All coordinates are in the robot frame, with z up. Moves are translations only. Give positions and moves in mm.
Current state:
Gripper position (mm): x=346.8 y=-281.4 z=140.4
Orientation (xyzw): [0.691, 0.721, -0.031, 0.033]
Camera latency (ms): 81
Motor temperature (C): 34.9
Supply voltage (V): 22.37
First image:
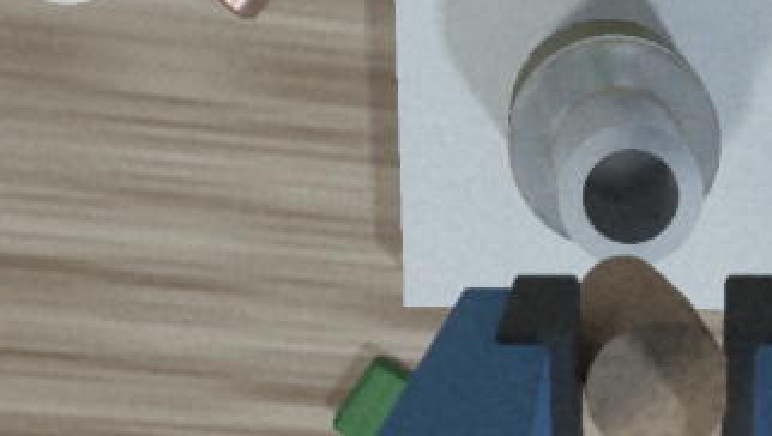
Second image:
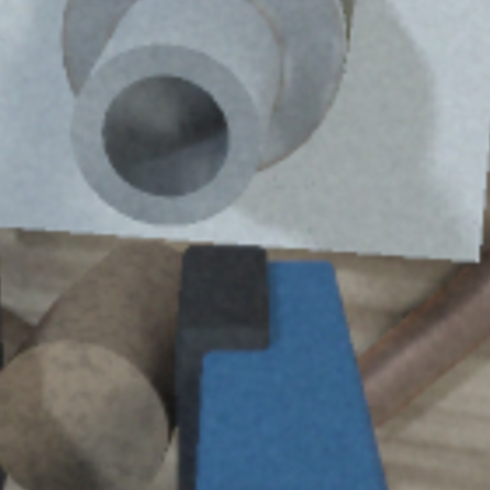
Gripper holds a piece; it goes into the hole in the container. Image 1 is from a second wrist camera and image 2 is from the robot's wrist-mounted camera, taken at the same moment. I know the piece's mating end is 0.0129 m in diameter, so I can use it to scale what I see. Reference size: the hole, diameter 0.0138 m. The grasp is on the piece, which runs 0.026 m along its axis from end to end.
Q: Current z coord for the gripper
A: 140.4
